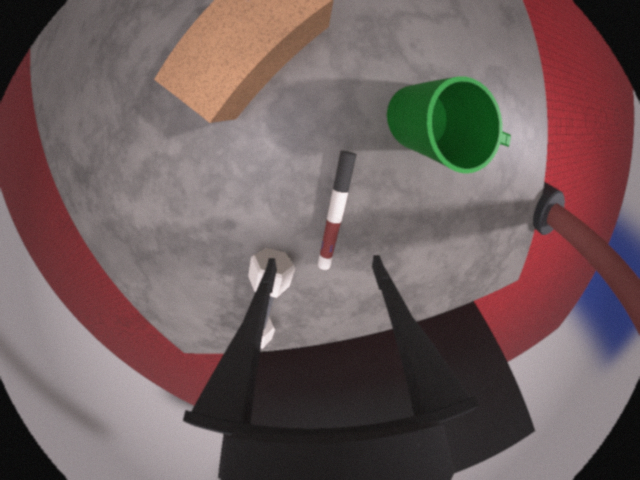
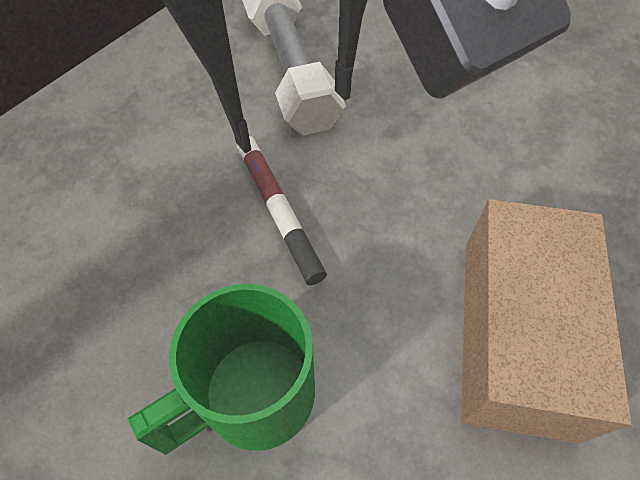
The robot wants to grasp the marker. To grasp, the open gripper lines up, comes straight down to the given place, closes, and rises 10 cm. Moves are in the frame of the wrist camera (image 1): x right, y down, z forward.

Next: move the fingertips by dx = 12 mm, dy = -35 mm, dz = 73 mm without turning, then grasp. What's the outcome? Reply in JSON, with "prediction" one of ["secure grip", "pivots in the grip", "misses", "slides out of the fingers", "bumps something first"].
{"prediction": "misses"}

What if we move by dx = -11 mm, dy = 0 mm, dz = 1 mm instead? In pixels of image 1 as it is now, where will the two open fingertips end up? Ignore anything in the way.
(261, 263) and (356, 260)

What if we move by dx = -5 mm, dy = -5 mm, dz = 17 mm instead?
(274, 255) and (361, 252)

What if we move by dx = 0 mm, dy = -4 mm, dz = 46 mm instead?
(286, 254) and (360, 252)

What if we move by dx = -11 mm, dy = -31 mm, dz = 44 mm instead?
(273, 224) and (348, 222)

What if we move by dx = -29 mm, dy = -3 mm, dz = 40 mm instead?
(254, 255) and (330, 253)

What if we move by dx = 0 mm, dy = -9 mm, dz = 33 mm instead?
(283, 248) and (363, 246)

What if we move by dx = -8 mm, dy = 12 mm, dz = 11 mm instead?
(269, 277) and (358, 274)

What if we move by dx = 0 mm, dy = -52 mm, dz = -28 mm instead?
(268, 181) and (381, 178)
